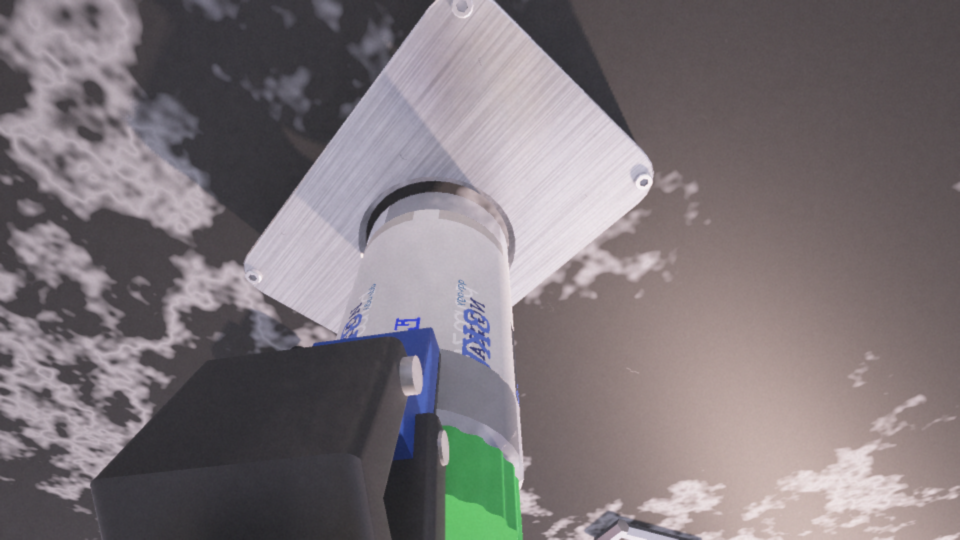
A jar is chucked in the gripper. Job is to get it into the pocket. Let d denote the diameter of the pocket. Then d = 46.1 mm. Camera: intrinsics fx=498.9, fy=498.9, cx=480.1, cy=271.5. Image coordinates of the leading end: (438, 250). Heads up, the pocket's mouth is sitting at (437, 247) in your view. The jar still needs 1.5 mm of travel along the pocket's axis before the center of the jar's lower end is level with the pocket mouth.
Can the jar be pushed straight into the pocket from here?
Yes. It's lined up and straight, so slide it straight in.
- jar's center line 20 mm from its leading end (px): (434, 290)
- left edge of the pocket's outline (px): (364, 239)
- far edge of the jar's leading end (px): (433, 297)
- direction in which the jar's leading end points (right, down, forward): [0.00, -0.60, 0.80]
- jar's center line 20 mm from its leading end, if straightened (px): (434, 290)
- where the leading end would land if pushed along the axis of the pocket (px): (439, 247)
